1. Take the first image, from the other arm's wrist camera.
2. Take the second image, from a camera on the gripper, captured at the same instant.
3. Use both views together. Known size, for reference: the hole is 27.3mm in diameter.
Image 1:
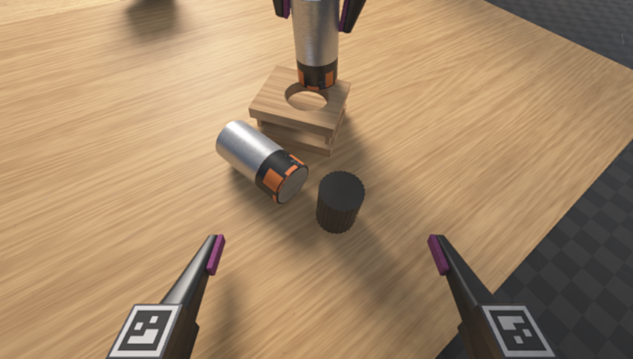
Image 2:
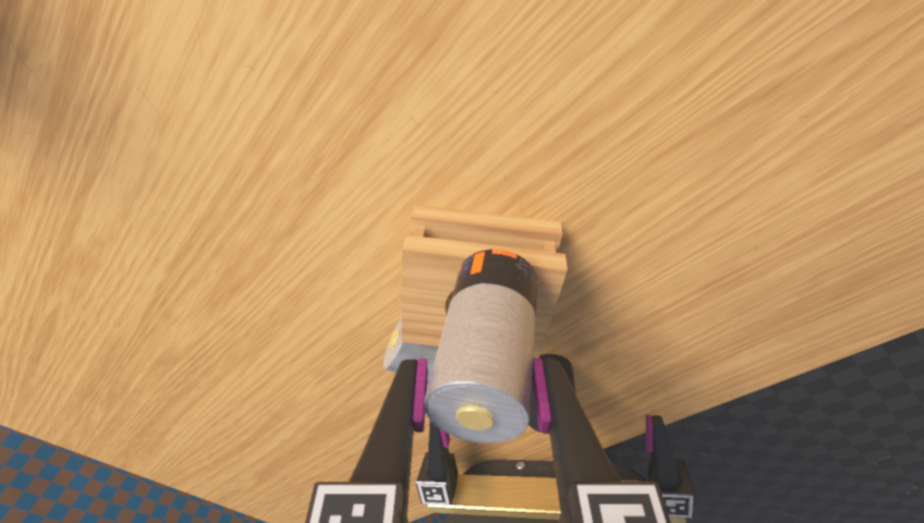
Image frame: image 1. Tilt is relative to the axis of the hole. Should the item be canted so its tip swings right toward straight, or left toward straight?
Left

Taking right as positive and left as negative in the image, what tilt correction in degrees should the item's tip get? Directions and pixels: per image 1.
-5°

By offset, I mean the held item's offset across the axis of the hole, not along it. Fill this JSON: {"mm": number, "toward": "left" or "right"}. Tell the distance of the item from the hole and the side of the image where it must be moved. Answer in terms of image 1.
{"mm": 6.3, "toward": "left"}

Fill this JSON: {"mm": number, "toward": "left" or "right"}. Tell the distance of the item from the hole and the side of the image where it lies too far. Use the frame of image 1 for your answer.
{"mm": 6.3, "toward": "right"}

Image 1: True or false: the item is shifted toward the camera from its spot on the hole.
False
